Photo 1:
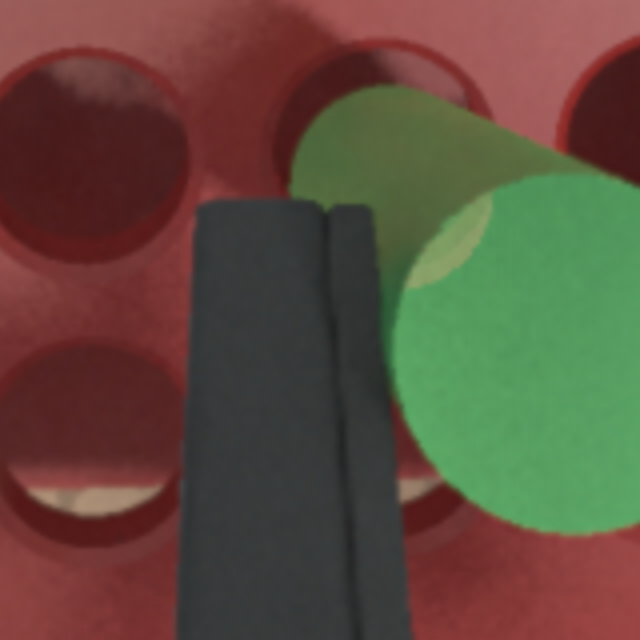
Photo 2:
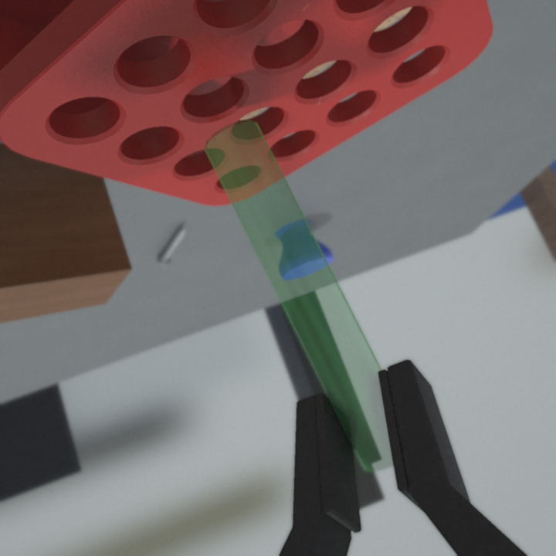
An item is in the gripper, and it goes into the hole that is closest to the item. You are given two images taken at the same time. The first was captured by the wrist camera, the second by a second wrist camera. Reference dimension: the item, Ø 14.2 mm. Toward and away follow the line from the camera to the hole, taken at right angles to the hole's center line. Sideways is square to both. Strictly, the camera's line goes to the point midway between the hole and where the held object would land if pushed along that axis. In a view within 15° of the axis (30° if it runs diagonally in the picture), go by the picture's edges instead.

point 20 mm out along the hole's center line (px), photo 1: (411, 232)
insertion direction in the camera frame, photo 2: [-0.35, -0.91, 0.22]
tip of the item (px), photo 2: (229, 134)
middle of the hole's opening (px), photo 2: (215, 101)

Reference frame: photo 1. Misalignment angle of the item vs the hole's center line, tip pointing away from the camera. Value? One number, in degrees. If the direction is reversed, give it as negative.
11

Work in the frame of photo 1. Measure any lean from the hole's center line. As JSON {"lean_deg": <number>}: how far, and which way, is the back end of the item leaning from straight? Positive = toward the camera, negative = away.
{"lean_deg": 11}
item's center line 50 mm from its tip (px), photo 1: (470, 260)
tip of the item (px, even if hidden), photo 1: (390, 186)
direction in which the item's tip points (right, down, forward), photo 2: [-0.45, -0.89, 0.06]
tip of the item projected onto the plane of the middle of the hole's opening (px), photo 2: (216, 101)
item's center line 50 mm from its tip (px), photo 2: (322, 319)
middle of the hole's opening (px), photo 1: (379, 156)
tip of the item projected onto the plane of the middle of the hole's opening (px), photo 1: (376, 151)

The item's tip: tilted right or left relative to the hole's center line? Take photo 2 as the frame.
left

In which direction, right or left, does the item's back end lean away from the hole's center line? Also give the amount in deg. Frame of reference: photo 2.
right, 6°
